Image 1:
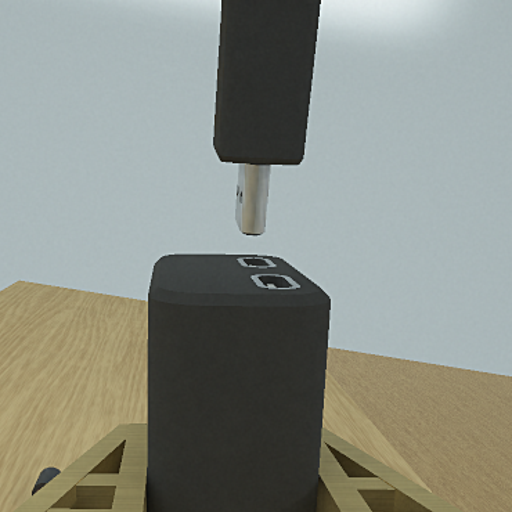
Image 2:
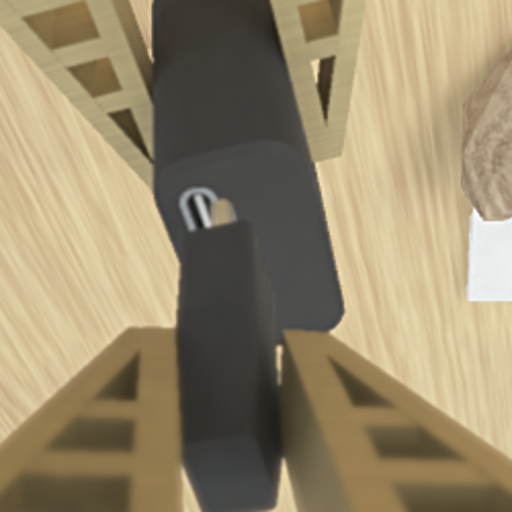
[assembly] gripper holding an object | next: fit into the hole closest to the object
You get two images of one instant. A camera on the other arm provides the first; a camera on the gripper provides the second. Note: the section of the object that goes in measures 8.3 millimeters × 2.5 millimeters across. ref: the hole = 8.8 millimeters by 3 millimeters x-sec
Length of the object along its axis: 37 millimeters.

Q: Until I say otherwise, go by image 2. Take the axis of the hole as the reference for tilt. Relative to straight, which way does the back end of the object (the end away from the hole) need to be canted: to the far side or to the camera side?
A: Far side

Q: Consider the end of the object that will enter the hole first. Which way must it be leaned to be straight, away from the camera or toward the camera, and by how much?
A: Toward the camera, 8°

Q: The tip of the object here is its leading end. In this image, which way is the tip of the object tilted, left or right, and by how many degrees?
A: Right, 3 degrees

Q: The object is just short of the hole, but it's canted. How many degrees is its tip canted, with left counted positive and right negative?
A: -3°

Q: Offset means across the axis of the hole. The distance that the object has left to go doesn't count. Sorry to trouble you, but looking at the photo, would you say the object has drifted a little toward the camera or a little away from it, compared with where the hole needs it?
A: toward

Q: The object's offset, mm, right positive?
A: 2.7 mm

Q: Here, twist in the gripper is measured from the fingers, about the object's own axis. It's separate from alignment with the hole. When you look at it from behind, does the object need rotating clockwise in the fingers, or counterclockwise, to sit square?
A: clockwise
